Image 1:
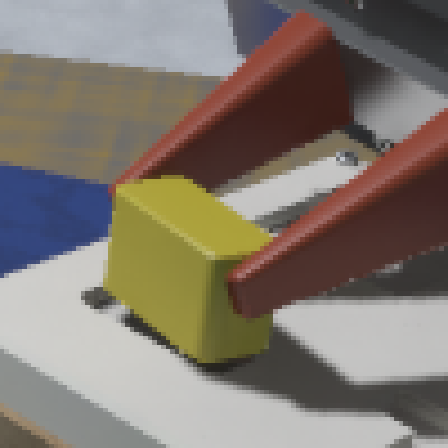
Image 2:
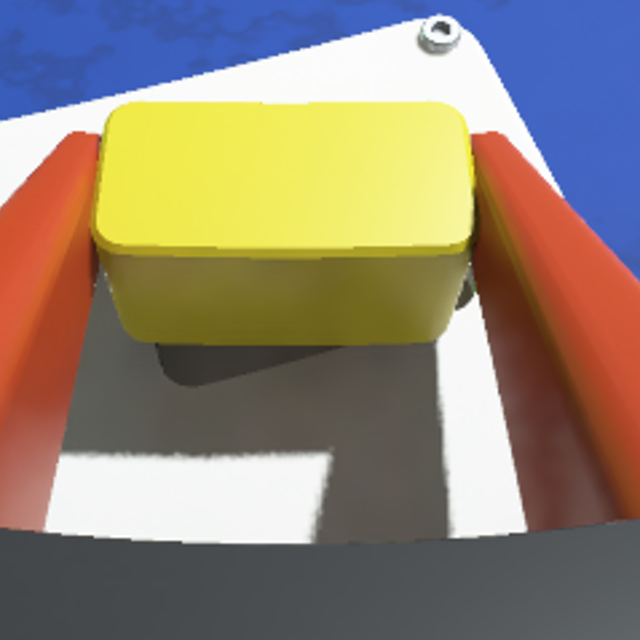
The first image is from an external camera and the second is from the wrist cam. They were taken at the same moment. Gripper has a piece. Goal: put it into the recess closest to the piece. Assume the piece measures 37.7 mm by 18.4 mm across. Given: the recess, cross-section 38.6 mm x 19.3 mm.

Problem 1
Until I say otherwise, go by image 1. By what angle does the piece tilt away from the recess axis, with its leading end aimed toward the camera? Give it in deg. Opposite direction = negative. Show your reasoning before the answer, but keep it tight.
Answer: Leading end at (183, 318)
20 mm back along its center line: (197, 229)
If it were straight, that would be at (200, 231)
The difference has a component of 1.1 px away from the camera
At about 2.09 px/mm, that's 1.1 / 2.09 = 0.5 mm
Its back end leans asin(0.5 / 20) = 1° that way, so its leading end points toward the camera
=> 1

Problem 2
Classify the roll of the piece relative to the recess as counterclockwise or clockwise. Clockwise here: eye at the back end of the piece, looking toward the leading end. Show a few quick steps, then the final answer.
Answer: Across its leading end, its midline runs from (149, 324) to (216, 312)
Matched to the recess, that would run from (157, 329) to (208, 308)
So it's rolled about 16° clockwise
=> Clockwise

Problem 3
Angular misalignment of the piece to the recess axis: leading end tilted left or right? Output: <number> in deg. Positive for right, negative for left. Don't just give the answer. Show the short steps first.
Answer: Leading end at (183, 318)
20 mm back along its center line: (197, 229)
If it were straight, that would be at (200, 231)
The difference has a component of 3.7 px left
At about 4.99 px/mm, that's 3.7 / 4.99 = 0.7 mm
Its back end leans asin(0.7 / 20) = 2° that way, so its leading end points right
=> 2

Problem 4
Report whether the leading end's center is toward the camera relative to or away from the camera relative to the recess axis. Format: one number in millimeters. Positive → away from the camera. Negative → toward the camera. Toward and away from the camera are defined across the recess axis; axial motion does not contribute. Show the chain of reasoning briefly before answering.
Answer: Image 1: leading end at (183, 318), recess at (172, 323)
Image 2: leading end at (285, 277), recess at (306, 280)
Let g be the gap along the axis, d the offset away from image 1's camera, and s the offset to the right in image 1
s ≈ 2.0 mm
In image 1 it looks 1.3 mm out along the axis: 0.89 g + 0.46 d = 1.3
In image 2 it looks 0.5 mm out along the axis: 0.43 g - 0.61 d - 0.67 s = 0.5
Solving: g = 2.2 mm, d = -1.5 mm
=> -1.5
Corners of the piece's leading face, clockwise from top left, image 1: (100, 286), (167, 275), (269, 352), (201, 365)
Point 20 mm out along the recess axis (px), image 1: (189, 235)
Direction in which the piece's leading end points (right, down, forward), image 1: [-0.13, 0.94, 0.30]
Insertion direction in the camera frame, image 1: [-0.16, 0.93, 0.33]
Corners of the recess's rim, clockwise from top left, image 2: (133, 253), (429, 173), (487, 300), (167, 394)
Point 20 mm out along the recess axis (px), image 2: (301, 197)
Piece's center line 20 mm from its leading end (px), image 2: (285, 189)
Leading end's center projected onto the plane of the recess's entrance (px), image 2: (286, 285)
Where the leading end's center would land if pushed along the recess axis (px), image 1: (181, 328)
